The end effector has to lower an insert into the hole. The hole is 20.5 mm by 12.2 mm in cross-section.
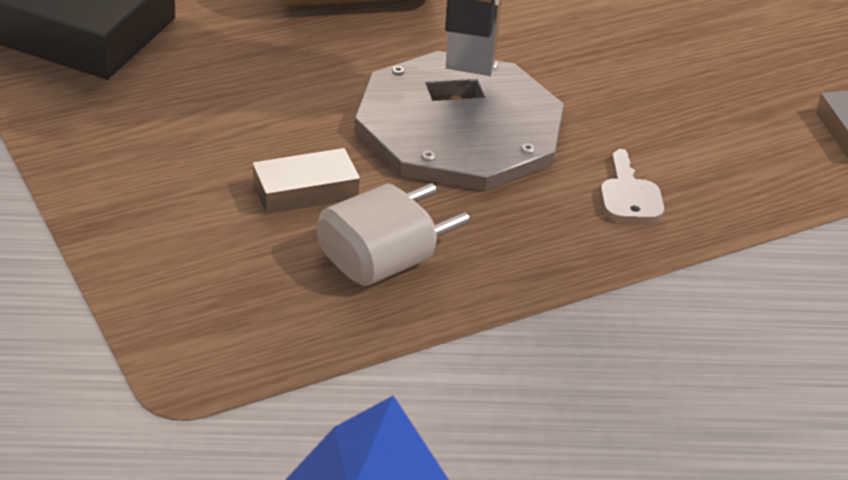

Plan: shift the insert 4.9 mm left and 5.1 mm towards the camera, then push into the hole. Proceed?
No. Swing the insert's upper end 6 deg away from the camera, pivoting on its tip. Turn it 24 deg counterclockwise, as seen from its upper end. Then make that move, and guide it straight in.
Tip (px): [470, 64]
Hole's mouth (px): [455, 89]
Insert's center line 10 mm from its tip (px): [472, 44]
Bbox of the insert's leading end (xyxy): [445, 53, 495, 76]
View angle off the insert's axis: 51 deg
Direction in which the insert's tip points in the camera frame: [-0.04, 0.69, 0.72]
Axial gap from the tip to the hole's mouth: 8.9 mm
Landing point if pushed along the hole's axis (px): [468, 83]
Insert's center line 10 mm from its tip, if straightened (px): [472, 43]
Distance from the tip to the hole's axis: 7.1 mm
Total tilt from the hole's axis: 6 deg
